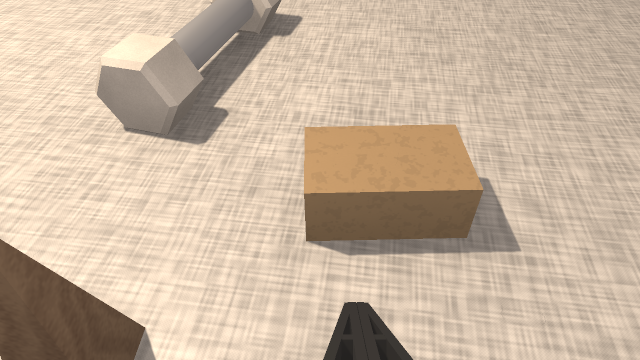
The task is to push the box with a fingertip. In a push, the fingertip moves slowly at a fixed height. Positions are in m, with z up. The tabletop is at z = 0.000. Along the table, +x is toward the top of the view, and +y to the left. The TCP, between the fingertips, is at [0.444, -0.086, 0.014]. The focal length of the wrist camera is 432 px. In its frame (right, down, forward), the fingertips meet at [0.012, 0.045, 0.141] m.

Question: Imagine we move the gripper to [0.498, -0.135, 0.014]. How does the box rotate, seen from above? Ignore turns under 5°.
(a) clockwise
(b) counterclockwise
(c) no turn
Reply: b

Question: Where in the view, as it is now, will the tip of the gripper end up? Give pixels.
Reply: [462, 197]
